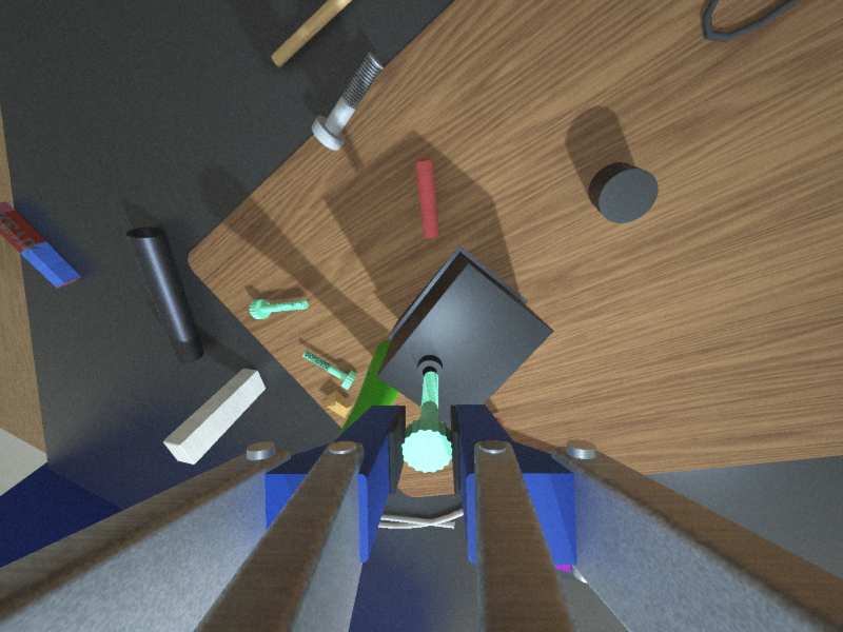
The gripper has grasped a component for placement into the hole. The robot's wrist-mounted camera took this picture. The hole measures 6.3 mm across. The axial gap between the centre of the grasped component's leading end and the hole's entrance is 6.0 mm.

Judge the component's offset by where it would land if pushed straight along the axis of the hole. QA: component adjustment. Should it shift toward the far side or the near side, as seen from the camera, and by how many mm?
Far side, 1 mm

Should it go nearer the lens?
No
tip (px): (431, 377)
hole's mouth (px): (429, 372)
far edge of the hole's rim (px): (429, 379)
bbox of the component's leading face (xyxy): [424, 371, 438, 383]
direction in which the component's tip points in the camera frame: [0.04, -0.30, 0.95]
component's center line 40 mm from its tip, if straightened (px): (427, 443)
